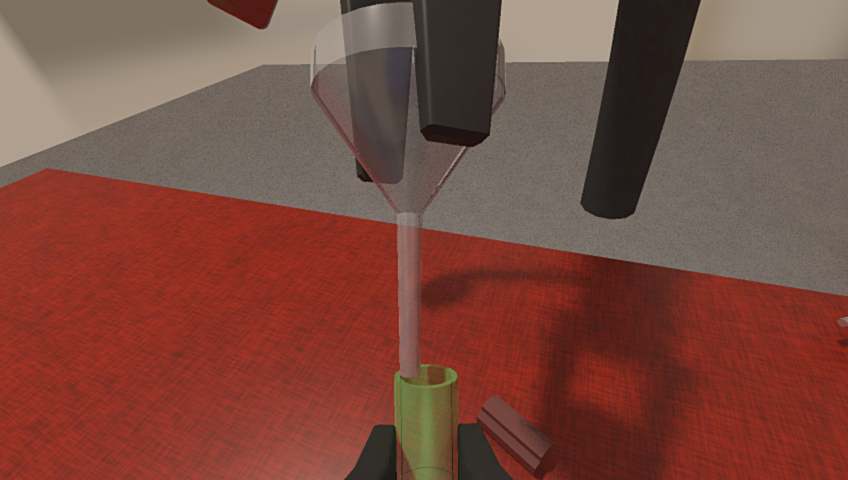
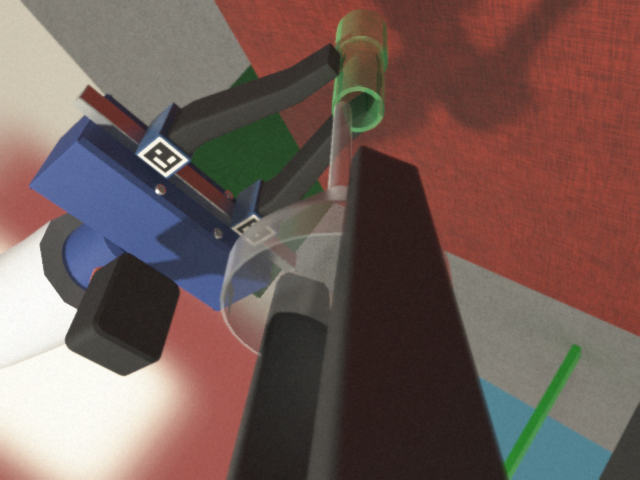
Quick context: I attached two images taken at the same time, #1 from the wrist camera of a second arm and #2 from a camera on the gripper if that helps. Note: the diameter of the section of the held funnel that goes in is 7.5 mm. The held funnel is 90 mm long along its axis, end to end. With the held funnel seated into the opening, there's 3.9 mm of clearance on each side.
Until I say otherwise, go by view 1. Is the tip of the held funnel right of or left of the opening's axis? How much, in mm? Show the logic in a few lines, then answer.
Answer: Tip at [410, 374], opening at [425, 375]
Gap along the axis ≈ 1.7 mm
Pushed straight in, it lands at [410, 379]
Its miss has a component of 15.6 px left
Scale that way ≈ 3.41 px/mm
Offset = 15.6 / 3.41 = 4.6 mm
So: left, 4.6 mm

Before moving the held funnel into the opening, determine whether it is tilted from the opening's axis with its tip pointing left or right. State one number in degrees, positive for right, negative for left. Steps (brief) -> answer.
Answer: Tip at [410, 374]
50 mm back along its center line: [409, 201]
If it were straight, that would be at [407, 200]
The difference has a component of 2.0 px right
At about 3.43 px/mm, that's 2.0 / 3.43 = 0.6 mm
Its back end leans asin(0.6 / 50) = 1° that way, so its tip points left
So: -1

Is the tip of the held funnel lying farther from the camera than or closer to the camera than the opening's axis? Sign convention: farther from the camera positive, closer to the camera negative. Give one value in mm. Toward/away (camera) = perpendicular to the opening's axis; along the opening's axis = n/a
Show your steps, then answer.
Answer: View 1: tip at [410, 374], opening at [425, 375]
View 2: tip at [342, 108], opening at [358, 110]
Let g be the gap along the axis, d the offset away from view 1's camera, and s the offset to the right in view 1
s ≈ -4.6 mm
In view 1 it looks 0.4 mm out along the axis: 0.94 g + 0.35 d + 0.01 s = 0.4
In view 2 it looks -0.2 mm out along the axis: 0.55 g - 0.55 d + 0.63 s = -0.2
Solving: g = 1.7 mm, d = -3.2 mm
So: -3.2

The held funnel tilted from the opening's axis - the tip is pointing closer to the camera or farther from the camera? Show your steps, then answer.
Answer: If it were straight, the held funnel would be seen about 70° from end-on
It's seen about 72° from end-on
Its back end leans 72 - 70 = 2° farther from the camera, so its tip points closer to the camera
So: closer

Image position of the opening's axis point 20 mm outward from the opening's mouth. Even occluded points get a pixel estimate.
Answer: [424, 308]

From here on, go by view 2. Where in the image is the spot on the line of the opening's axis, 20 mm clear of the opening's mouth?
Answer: [356, 143]

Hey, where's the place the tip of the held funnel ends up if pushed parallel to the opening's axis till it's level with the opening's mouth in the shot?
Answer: [343, 106]

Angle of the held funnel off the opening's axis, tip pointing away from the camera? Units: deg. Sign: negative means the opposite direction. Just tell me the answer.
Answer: 1
